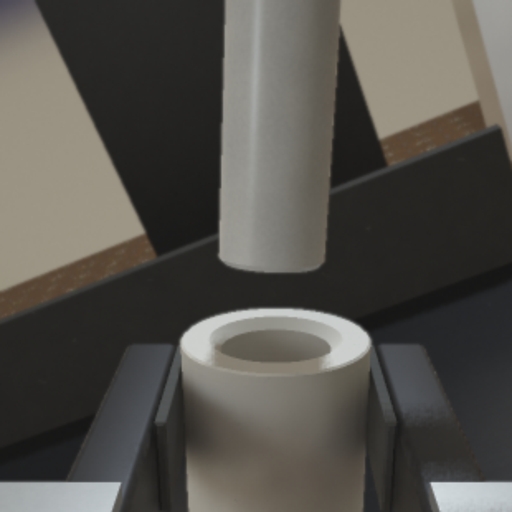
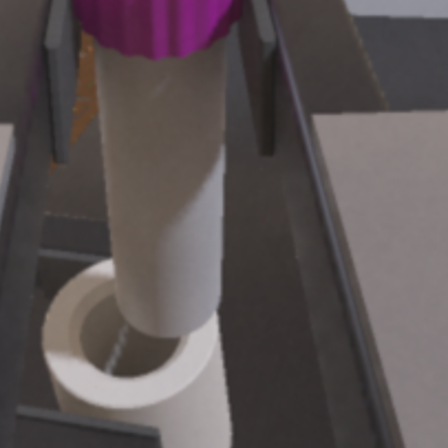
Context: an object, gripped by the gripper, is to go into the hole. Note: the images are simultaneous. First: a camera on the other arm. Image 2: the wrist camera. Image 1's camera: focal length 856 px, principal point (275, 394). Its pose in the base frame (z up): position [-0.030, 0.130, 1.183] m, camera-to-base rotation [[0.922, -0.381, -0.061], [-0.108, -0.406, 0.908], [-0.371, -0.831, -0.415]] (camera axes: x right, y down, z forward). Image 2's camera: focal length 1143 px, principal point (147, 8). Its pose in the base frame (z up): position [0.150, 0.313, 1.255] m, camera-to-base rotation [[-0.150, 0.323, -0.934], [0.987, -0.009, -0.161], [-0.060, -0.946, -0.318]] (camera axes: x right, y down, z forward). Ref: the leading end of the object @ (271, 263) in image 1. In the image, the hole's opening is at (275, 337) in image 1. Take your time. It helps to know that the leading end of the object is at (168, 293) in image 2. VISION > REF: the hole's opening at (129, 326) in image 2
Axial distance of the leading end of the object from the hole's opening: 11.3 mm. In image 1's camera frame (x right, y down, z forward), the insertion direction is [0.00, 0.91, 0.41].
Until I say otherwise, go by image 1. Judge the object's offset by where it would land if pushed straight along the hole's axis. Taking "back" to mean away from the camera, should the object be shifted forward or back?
forward
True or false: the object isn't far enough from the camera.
False
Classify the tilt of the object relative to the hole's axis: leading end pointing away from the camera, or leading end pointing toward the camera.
Toward
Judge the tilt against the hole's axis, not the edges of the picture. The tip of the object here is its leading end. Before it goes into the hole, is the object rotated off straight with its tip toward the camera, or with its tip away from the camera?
It's rotated with its tip toward the camera.
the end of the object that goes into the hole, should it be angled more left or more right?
right
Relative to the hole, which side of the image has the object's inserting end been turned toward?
Left
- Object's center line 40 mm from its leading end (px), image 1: (282, 27)
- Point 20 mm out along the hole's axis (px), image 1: (275, 227)
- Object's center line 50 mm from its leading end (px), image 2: (162, 118)
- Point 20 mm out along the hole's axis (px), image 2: (115, 262)
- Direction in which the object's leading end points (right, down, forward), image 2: [0.03, 0.72, 0.70]
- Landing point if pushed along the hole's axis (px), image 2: (174, 328)
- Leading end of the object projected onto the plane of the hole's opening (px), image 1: (271, 321)
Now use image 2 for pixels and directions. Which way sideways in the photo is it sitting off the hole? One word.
right
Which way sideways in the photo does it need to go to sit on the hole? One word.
left
